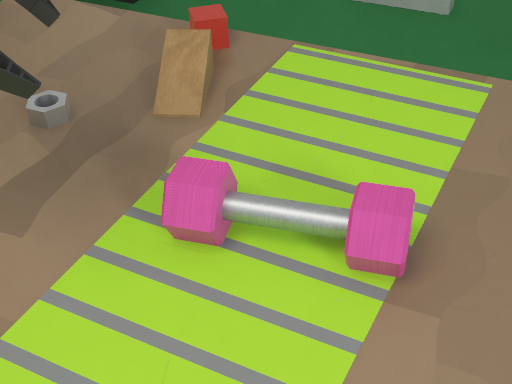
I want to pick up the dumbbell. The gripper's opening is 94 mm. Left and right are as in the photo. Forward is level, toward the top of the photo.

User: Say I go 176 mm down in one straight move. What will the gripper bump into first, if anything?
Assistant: The table
